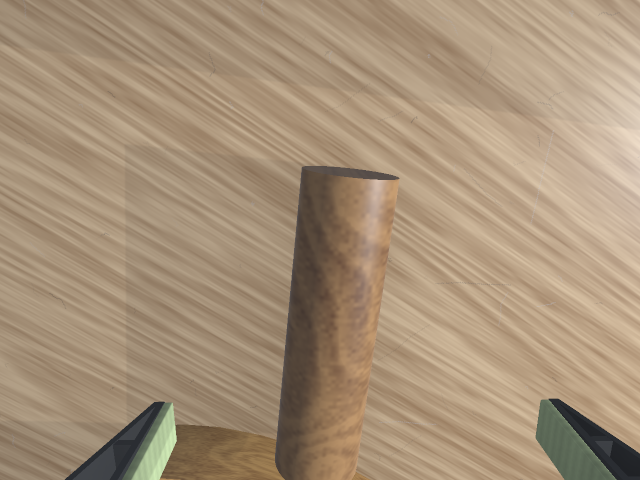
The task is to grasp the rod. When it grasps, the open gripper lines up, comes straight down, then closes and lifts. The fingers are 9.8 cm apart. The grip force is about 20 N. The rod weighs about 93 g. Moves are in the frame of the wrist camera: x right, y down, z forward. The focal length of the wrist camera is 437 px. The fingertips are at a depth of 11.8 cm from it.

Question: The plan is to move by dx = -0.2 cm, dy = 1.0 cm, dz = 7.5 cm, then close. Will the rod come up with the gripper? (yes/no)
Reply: yes

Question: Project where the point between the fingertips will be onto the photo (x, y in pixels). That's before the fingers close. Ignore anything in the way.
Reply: [337, 373]

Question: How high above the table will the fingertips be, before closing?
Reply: 1.9 cm

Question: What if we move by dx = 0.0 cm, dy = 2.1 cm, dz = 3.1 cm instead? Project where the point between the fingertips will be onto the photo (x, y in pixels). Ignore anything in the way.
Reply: [349, 444]

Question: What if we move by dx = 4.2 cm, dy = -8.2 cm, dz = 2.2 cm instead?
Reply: [482, 135]

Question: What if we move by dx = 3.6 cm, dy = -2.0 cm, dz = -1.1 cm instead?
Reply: [504, 356]

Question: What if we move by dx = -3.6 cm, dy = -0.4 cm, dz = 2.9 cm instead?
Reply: [243, 372]

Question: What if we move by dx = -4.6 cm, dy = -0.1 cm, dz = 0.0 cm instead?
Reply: [188, 417]

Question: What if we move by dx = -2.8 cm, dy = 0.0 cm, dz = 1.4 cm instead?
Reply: [261, 400]

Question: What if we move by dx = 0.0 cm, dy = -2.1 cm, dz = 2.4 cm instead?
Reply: [350, 324]
